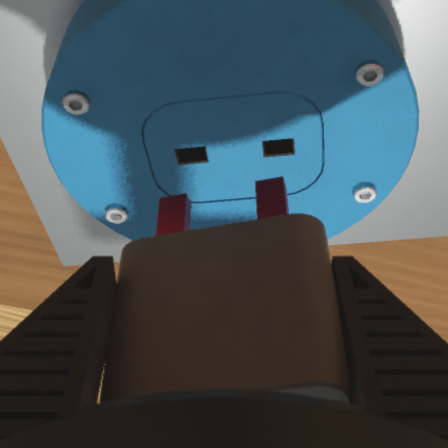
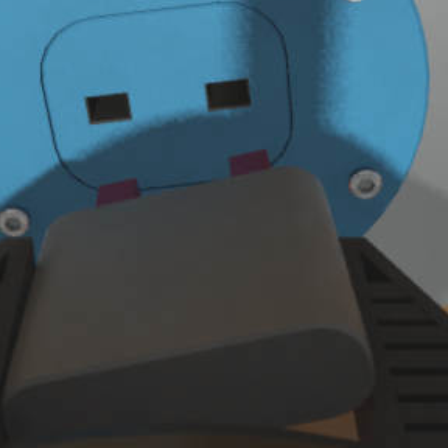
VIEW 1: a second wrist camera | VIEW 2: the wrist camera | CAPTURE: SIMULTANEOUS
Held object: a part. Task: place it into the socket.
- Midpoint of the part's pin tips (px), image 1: [222, 191]
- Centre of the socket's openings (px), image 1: [234, 151]
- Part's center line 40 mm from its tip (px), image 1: [222, 356]
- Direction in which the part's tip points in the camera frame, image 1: [0.00, -0.67, 0.74]
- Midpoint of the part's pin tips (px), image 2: [185, 176]
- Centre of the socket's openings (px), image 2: [168, 101]
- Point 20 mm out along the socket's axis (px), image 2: [165, 153]
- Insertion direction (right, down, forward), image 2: [0.00, -0.39, 0.92]
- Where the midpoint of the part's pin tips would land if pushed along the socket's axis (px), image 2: [185, 126]
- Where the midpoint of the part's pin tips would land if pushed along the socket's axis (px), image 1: [222, 136]
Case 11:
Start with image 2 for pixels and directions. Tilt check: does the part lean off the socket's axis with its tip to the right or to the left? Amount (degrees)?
0°
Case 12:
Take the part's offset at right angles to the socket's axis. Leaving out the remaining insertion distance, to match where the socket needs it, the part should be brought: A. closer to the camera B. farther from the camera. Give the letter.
A
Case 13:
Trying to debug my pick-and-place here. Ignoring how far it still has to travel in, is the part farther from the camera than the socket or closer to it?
Farther
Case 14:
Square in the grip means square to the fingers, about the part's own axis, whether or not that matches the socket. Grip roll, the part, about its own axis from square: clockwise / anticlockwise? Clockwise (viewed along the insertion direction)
Anticlockwise
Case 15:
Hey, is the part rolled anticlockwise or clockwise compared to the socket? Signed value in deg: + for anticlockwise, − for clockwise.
7
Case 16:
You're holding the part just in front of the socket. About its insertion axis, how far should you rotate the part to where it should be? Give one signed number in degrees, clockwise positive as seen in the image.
+7°
